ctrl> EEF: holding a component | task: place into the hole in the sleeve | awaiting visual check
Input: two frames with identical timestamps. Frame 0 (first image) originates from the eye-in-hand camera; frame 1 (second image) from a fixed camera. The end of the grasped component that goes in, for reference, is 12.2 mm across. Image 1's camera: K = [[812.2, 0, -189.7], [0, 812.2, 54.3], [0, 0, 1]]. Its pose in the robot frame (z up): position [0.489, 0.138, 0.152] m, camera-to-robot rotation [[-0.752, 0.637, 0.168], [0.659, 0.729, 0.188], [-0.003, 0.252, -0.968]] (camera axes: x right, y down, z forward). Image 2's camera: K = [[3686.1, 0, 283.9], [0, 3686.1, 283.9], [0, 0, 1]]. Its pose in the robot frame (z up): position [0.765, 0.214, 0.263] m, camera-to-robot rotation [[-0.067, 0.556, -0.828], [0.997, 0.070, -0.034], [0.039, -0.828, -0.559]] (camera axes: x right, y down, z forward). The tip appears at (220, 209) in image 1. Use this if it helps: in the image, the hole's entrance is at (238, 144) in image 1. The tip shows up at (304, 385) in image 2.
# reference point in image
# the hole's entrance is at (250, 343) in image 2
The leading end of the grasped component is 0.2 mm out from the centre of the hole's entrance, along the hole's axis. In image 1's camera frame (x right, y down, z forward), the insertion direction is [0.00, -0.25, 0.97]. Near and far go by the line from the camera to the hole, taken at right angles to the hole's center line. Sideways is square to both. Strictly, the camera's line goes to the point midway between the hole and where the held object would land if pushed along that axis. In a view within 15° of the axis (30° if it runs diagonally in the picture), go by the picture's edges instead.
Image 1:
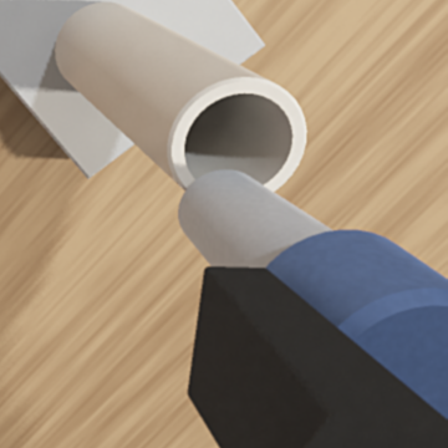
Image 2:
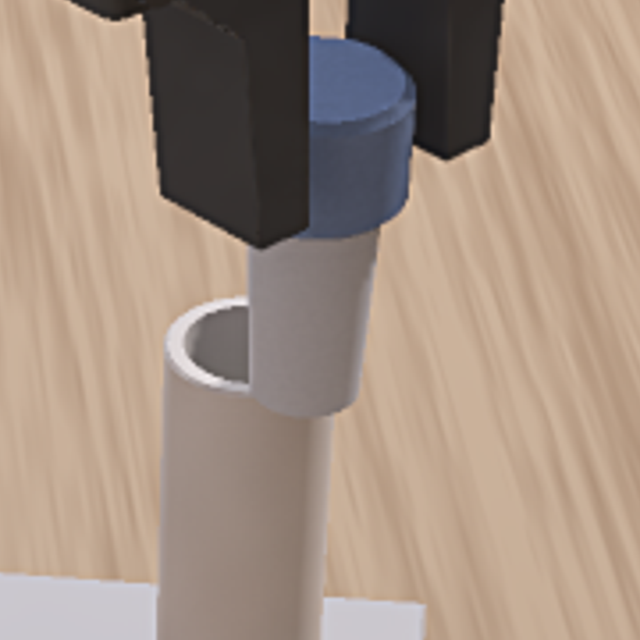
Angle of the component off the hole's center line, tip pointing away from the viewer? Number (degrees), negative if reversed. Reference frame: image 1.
0

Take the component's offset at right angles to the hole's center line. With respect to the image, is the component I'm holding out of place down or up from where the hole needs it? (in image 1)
down

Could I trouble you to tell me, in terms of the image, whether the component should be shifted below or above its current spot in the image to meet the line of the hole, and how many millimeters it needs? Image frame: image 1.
Above, 7 mm
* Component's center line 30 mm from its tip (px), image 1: (386, 357)
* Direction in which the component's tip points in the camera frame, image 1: [0.00, -0.25, 0.97]
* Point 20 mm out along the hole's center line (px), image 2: (258, 169)
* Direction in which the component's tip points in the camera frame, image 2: [-0.04, 0.83, 0.56]
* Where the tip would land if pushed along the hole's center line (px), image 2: (304, 386)
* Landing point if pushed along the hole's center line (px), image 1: (219, 208)
